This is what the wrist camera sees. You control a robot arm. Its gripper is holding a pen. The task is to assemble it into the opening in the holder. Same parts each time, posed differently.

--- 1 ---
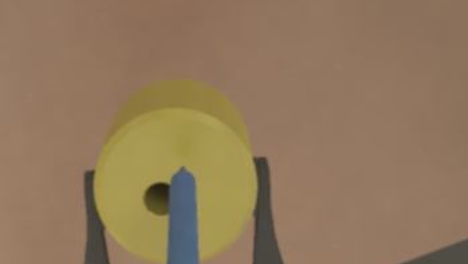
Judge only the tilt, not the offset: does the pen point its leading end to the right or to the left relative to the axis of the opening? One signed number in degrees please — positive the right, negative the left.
-1
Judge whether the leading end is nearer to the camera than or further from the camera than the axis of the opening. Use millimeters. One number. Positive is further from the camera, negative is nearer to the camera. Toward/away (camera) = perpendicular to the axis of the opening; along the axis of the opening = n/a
-11.5
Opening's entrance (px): (161, 199)
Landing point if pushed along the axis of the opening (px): (183, 164)

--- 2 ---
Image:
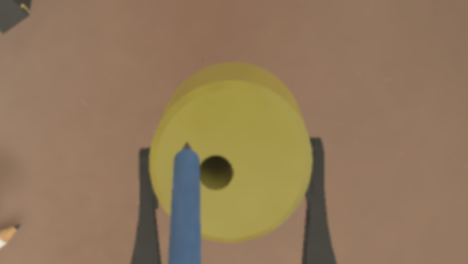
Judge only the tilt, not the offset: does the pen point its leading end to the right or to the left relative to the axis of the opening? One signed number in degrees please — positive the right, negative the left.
-3
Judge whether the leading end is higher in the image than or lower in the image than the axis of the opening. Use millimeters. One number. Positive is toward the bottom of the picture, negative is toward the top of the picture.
-11.1
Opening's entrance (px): (215, 173)
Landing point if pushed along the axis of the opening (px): (188, 135)

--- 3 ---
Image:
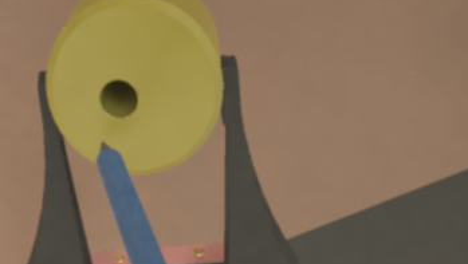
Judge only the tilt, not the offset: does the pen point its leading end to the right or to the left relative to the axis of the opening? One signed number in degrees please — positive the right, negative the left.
-13
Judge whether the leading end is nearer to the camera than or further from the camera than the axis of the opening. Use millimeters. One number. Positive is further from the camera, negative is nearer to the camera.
12.1
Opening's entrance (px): (119, 99)
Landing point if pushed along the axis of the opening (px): (103, 138)

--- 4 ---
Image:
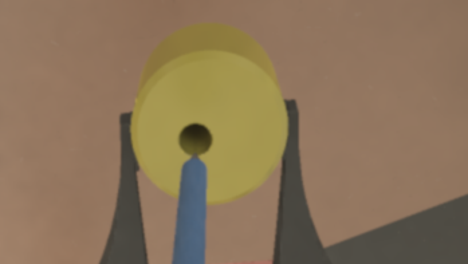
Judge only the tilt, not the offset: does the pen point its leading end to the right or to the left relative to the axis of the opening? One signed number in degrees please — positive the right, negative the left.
1
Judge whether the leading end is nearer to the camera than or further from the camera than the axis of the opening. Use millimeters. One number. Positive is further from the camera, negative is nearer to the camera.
-3.9
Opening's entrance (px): (195, 140)
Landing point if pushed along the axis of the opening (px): (195, 128)

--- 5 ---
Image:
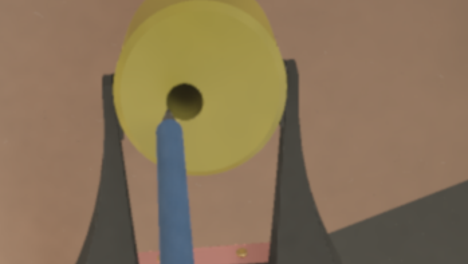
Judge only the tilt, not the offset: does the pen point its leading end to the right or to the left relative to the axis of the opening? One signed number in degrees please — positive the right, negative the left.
-3
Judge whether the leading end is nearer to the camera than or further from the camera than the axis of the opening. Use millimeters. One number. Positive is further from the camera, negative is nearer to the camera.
0.4
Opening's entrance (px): (184, 102)
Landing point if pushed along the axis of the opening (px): (168, 102)

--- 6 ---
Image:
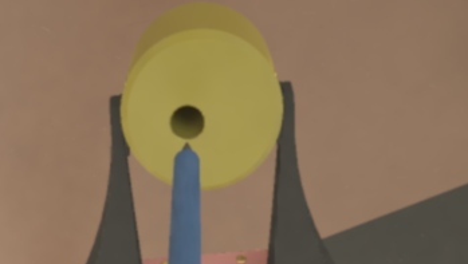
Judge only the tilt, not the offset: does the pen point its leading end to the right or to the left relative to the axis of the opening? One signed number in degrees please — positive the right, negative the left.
0
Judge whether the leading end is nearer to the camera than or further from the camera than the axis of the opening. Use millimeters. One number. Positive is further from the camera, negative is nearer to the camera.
0.0
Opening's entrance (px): (187, 122)
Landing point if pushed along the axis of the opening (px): (187, 122)

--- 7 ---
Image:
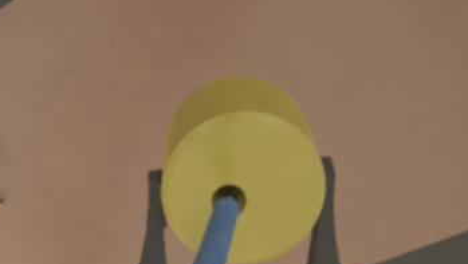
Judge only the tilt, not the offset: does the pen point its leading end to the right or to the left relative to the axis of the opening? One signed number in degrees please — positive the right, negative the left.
6
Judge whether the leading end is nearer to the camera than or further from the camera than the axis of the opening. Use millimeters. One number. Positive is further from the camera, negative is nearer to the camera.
-3.1
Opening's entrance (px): (228, 201)
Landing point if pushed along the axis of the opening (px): (229, 191)

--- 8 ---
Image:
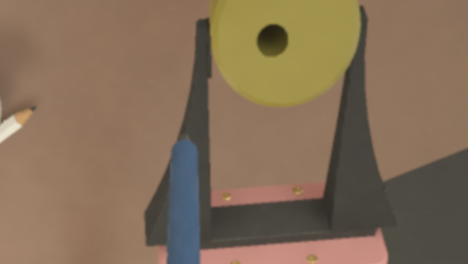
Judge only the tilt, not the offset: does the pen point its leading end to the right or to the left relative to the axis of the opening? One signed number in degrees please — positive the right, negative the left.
0
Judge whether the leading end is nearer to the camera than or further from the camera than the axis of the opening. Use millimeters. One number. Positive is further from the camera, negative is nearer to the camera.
5.7
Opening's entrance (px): (272, 40)
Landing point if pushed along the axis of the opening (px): (185, 74)
